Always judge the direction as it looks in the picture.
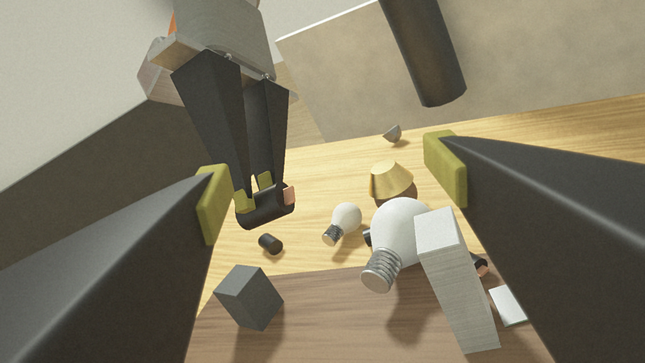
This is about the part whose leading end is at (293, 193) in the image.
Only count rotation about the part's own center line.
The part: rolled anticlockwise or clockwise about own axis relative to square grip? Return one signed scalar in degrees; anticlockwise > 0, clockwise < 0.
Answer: -11
